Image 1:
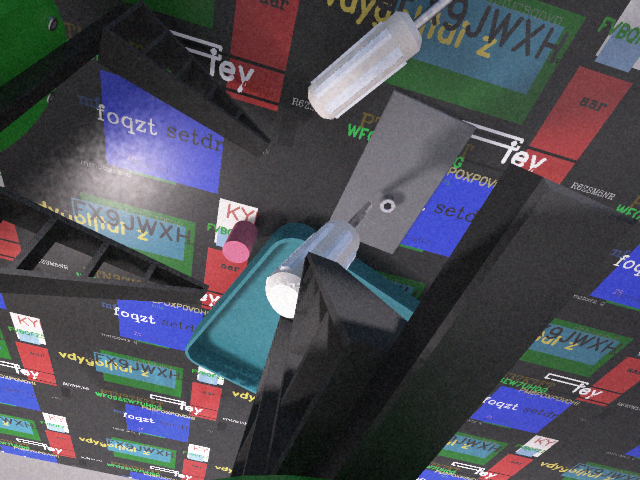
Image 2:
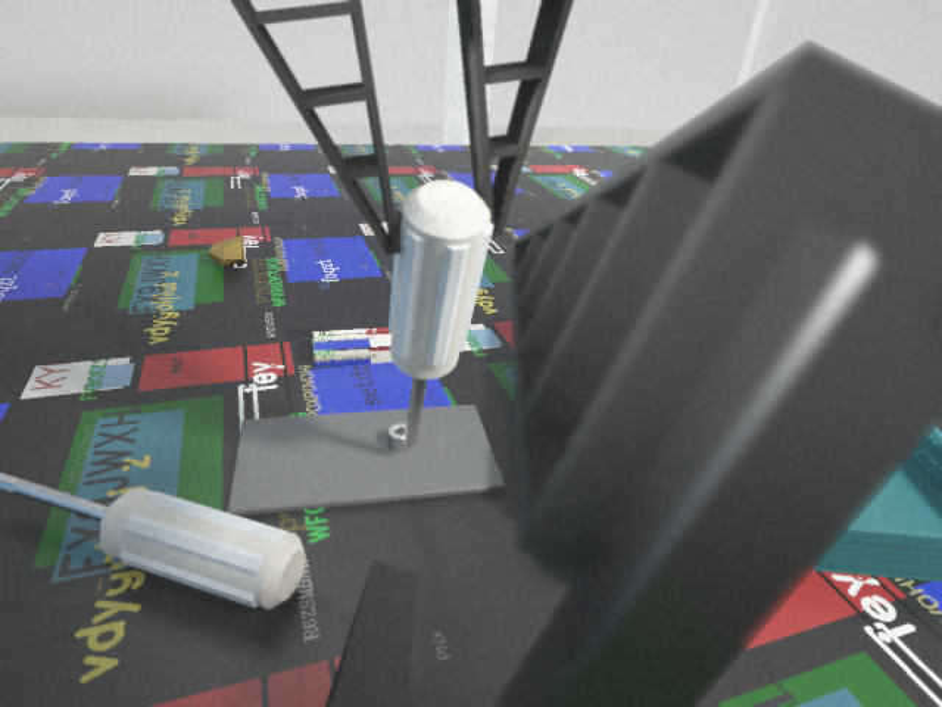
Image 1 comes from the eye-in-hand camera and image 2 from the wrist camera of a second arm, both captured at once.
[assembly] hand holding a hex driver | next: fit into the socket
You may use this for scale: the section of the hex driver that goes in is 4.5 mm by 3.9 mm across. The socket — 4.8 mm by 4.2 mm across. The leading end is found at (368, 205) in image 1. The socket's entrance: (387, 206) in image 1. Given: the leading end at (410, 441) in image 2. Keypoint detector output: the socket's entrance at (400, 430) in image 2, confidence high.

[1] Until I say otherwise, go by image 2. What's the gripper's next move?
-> Tilt the hex driver's tail end 4° left and 20° away from the camera, pivoting on its leading end. Move the hex driver 3.5 mm left and 11.0 mm away from the camera. Then guide it straight in.
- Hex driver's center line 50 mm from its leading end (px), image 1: (338, 240)
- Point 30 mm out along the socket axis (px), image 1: (393, 234)
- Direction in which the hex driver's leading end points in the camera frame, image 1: [0.40, -0.40, 0.82]
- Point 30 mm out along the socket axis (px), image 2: (402, 358)
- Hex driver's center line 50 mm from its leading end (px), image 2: (425, 347)
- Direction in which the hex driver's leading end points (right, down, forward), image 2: [-0.16, 0.63, 0.76]
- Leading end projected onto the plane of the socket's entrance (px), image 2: (410, 450)
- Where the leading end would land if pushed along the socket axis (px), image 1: (368, 202)

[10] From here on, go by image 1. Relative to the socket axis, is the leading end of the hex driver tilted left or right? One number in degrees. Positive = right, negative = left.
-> 17
